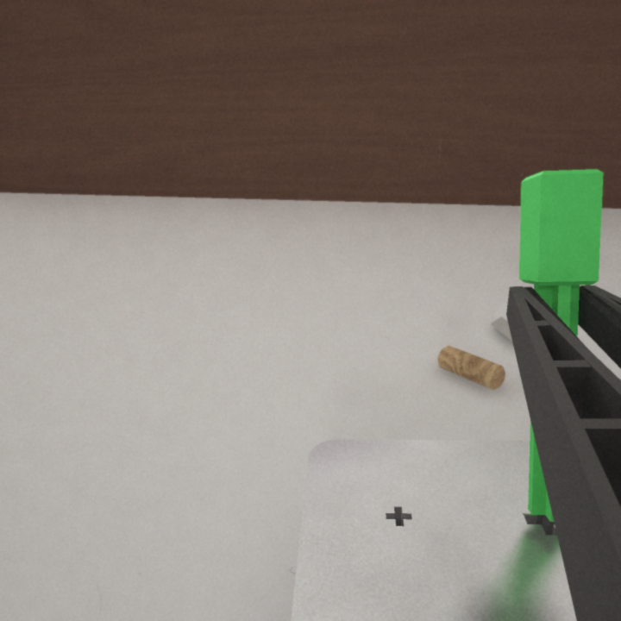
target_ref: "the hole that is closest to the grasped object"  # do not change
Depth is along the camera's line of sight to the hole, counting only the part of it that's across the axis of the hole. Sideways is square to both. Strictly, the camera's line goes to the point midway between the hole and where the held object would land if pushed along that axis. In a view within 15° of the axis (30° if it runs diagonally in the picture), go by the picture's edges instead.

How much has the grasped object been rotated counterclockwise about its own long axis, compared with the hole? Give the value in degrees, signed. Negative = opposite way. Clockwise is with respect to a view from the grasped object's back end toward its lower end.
1
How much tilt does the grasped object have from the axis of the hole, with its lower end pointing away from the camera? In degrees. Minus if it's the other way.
-15
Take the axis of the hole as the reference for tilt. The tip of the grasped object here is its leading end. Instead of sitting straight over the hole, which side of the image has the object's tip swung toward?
Right
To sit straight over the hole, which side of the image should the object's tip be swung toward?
Left
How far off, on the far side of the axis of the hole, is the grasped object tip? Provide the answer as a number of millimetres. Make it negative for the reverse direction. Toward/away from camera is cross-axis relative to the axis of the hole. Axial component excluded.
-2
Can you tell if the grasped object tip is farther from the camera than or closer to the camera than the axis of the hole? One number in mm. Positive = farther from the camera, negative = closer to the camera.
-2
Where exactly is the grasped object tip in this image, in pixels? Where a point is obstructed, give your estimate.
[549, 512]
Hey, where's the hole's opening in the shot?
[545, 519]
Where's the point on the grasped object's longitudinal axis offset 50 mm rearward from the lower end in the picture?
[554, 332]
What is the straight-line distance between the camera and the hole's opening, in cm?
17.2 cm
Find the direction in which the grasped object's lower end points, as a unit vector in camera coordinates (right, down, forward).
[0.02, 0.99, 0.12]
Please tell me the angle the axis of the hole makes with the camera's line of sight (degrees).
48°
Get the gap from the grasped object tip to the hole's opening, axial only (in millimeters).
4 mm
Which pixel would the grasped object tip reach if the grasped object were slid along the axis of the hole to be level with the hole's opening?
[546, 523]
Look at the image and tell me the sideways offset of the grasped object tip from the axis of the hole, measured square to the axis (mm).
2 mm
